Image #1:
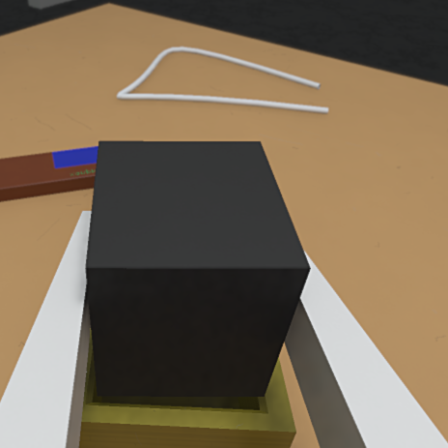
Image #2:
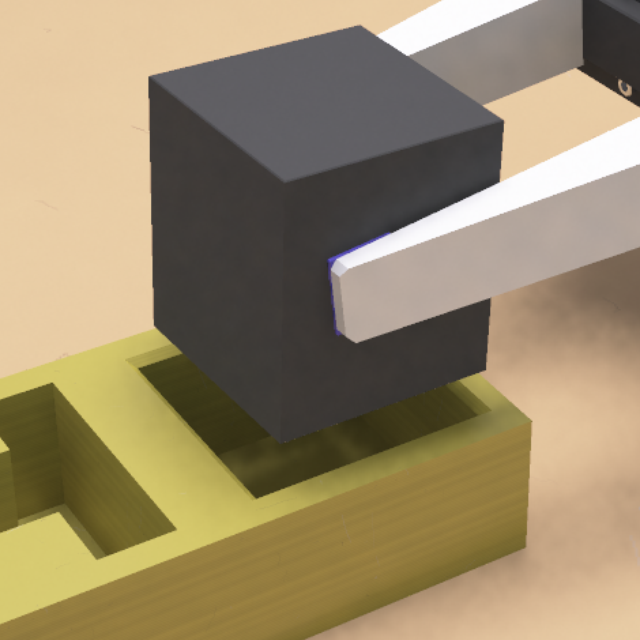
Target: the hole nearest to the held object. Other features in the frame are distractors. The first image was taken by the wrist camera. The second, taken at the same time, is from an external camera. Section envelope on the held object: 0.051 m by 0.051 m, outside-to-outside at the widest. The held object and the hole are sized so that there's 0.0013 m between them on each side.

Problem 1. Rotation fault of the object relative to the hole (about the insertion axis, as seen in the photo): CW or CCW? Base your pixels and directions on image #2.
CCW

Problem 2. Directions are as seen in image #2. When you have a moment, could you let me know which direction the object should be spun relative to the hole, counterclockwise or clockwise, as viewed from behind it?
Clockwise

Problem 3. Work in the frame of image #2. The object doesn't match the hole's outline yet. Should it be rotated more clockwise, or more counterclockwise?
It should be rotated more clockwise.

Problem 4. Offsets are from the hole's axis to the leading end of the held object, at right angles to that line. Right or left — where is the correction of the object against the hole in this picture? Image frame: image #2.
Left

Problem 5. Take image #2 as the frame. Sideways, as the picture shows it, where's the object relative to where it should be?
Too far right

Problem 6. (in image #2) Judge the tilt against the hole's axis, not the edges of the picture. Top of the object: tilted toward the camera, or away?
Away

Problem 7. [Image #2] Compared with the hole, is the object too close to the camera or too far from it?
Too far

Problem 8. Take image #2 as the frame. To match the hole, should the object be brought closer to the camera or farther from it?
Closer

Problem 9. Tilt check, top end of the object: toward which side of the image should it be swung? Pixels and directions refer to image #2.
Left

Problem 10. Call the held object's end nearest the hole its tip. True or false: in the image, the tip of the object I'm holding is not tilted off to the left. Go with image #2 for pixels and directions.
False
